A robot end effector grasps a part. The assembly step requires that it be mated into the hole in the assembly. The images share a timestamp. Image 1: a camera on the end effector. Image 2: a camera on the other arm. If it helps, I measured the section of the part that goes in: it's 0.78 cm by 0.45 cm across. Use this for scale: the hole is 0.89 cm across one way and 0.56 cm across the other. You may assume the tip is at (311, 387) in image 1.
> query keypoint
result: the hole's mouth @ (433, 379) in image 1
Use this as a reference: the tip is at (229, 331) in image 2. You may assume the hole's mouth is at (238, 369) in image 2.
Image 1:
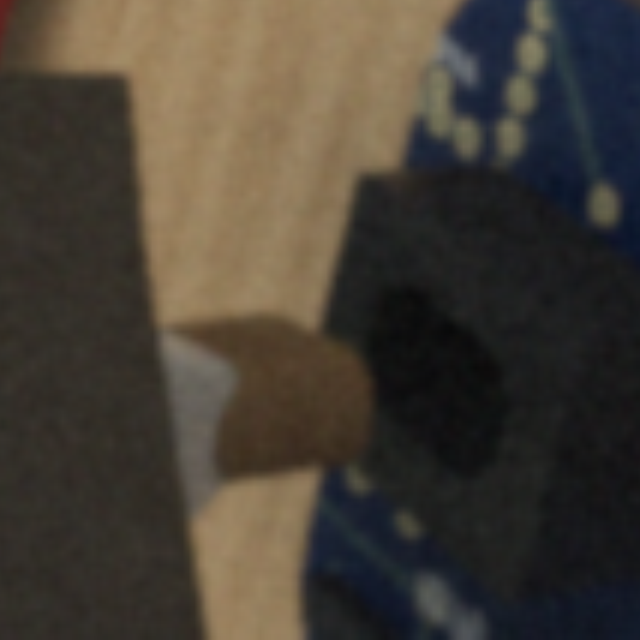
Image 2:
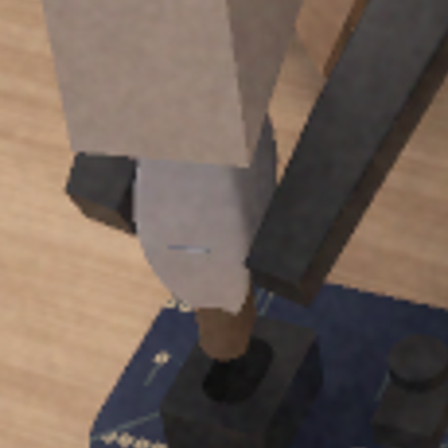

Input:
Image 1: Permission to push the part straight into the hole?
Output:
Not yet. Twist the part 11 degrees clockwise, as seen from its rear end. Then push it straight in.
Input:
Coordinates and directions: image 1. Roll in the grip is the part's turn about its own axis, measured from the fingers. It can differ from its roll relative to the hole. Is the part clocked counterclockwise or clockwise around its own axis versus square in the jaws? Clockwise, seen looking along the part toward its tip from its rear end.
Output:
counterclockwise
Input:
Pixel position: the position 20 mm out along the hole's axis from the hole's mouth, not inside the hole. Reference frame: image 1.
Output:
(10, 419)
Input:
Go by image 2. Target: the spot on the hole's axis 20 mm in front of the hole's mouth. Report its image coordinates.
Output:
(210, 226)
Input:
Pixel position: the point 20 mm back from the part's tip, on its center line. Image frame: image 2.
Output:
(207, 183)
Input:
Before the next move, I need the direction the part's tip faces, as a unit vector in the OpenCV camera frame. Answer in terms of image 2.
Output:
[0.04, 0.72, 0.69]
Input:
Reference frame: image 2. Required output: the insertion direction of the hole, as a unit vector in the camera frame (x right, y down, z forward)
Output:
[0.07, 0.72, 0.68]
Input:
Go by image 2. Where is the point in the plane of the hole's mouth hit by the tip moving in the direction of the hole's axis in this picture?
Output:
(237, 371)
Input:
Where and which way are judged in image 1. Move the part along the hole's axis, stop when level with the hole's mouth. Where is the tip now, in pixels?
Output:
(429, 376)
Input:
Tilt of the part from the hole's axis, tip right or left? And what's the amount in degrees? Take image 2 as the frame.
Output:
2 degrees left
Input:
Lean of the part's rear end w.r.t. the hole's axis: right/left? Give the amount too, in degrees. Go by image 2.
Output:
2 degrees right
